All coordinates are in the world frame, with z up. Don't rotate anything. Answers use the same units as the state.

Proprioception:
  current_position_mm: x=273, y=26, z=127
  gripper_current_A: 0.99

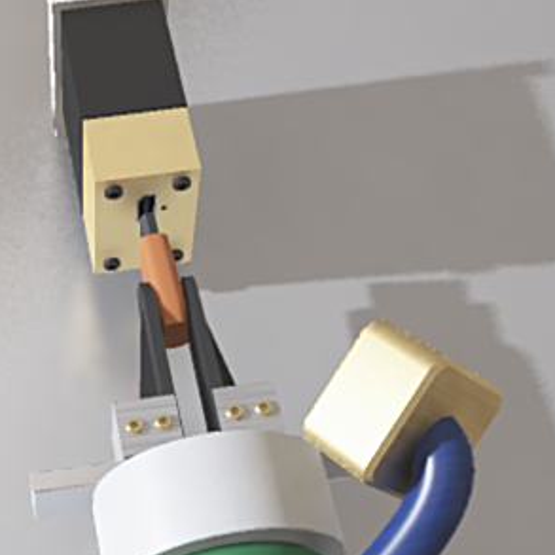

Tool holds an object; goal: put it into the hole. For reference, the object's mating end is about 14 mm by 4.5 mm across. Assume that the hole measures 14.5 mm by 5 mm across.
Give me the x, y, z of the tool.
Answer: x=273, y=26, z=127
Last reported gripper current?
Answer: 0.99 A
